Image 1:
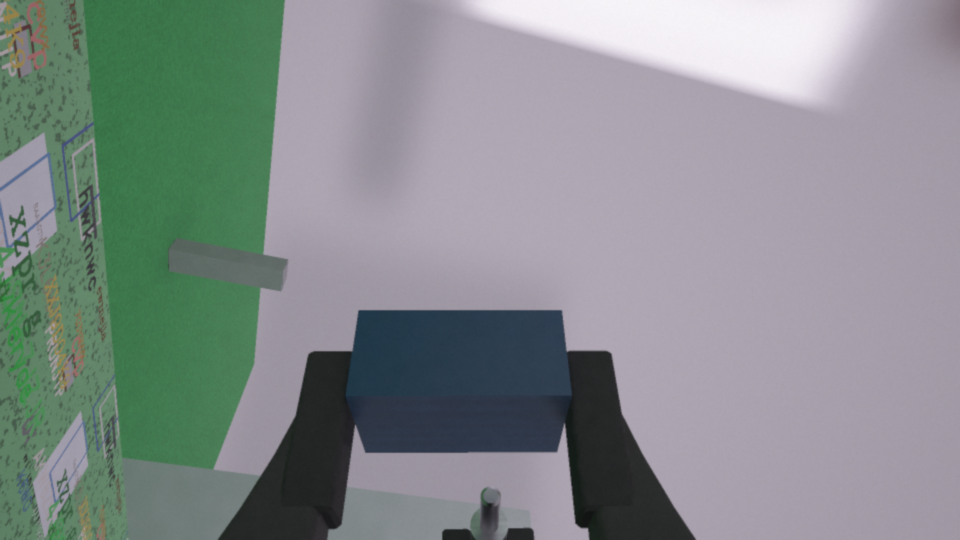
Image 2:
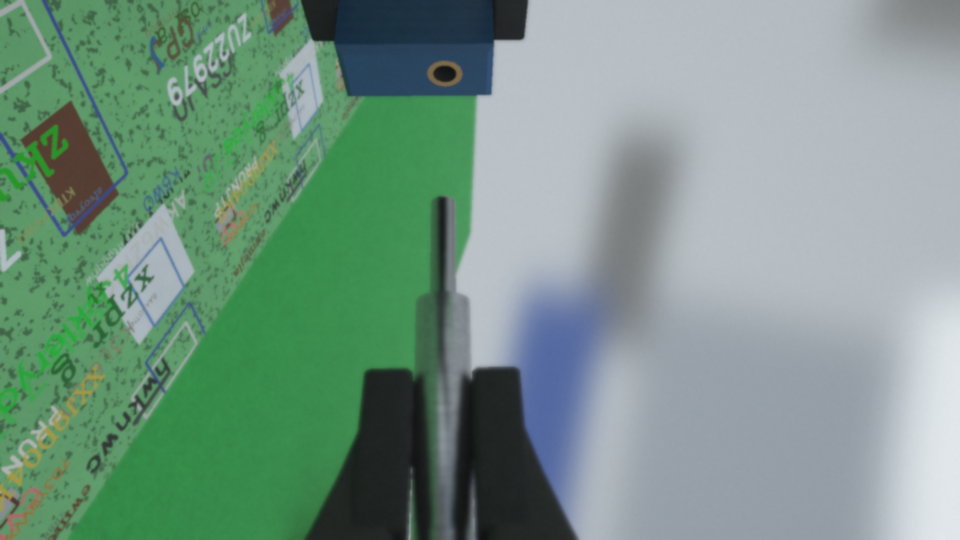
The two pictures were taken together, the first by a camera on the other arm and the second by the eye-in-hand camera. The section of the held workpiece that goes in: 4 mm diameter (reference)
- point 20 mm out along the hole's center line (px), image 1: x=492, y=467
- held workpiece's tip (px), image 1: x=490, y=495
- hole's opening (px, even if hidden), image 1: x=495, y=418
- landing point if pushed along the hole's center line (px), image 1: x=494, y=430
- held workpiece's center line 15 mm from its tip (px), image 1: x=489, y=520
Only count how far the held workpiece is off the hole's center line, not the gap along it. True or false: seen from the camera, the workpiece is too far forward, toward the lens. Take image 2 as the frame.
True
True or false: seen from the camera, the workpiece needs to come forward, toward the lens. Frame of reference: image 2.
False
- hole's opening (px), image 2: x=444, y=73
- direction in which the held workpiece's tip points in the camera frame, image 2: [-0.02, -0.90, 0.44]
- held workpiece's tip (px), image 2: x=443, y=199
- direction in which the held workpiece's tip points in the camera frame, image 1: [0.00, -0.64, -0.77]
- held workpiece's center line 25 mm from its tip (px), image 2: x=442, y=346
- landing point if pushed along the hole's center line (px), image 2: x=443, y=65
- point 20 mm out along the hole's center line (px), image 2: x=444, y=161
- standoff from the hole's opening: 28.9 mm
